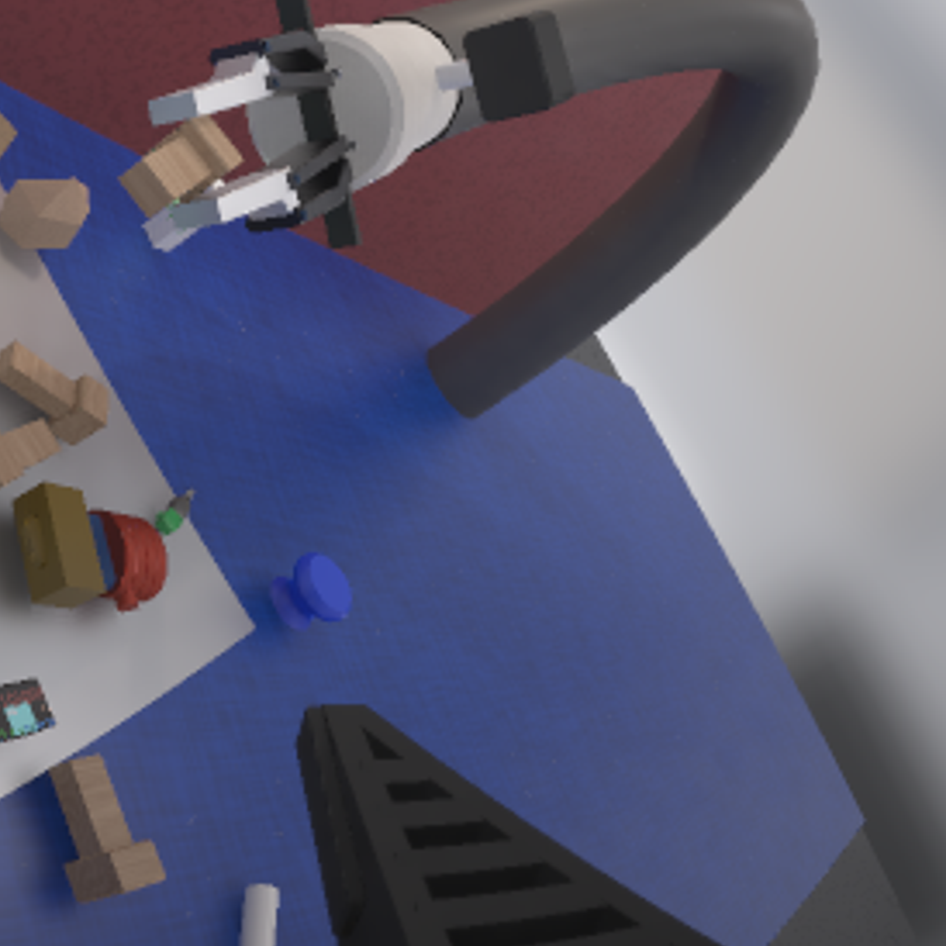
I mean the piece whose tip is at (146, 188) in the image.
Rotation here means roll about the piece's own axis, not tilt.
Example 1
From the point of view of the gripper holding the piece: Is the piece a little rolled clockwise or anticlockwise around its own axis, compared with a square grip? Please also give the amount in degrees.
26 degrees clockwise
